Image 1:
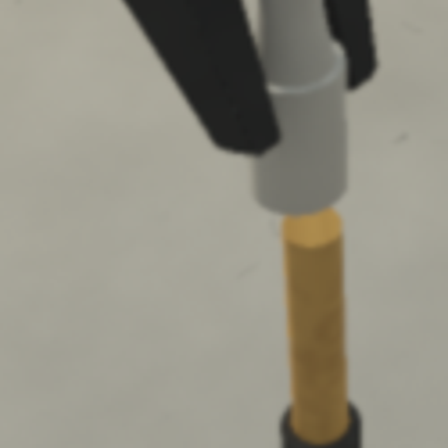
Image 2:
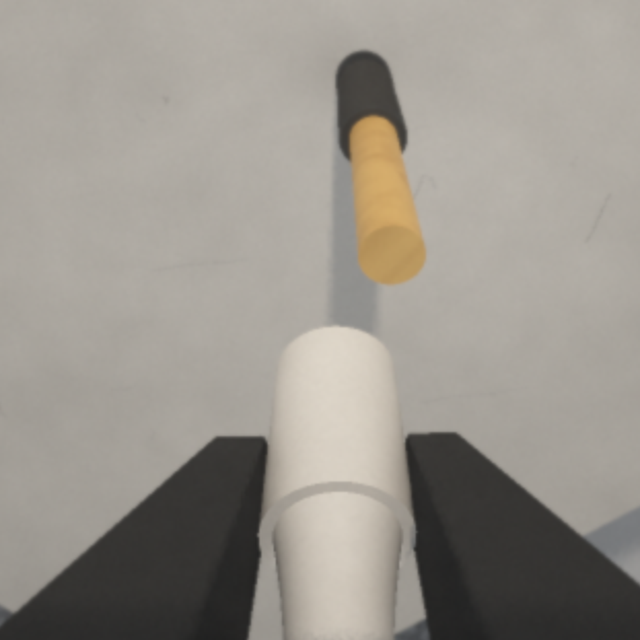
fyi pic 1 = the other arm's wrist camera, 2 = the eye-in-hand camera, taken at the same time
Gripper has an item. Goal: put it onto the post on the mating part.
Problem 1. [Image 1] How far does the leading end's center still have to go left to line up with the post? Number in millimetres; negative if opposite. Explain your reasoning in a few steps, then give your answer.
Leading end at (298, 183), post at (312, 225)
Gap along the axis ≈ 17.2 mm
Pushed straight on, it lands at (303, 271)
Its miss has a component of 11.1 px left
Scale that way ≈ 6.7 px/mm
Offset = 11.1 / 6.7 = 1.7 mm
=> -1.7

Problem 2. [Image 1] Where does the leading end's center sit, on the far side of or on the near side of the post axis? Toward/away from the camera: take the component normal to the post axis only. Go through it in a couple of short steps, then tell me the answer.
Image 1: leading end at (298, 183), post at (312, 225)
Image 2: leading end at (335, 373), post at (392, 255)
Let g be the gap along the axis, d the offset away from image 1's camera, and s the offset to the right in image 1
s ≈ -1.7 mm
In image 1 it looks 5.9 mm out along the axis: 0.73 g + 0.68 d = 5.9
In image 2 it looks 12.6 mm out along the axis: 0.51 g - 0.51 d + 0.69 s = 12.6
Solving: g = 17.2 mm, d = -9.8 mm
=> Near side
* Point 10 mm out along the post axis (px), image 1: (309, 175)
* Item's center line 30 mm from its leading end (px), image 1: (290, 12)
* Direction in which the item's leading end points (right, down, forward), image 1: [-0.03, 0.82, 0.57]
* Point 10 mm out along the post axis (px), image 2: (398, 297)
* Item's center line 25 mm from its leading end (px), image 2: (338, 569)
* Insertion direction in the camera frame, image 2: [-0.02, -0.43, 0.90]
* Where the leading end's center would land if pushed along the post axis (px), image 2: (334, 292)
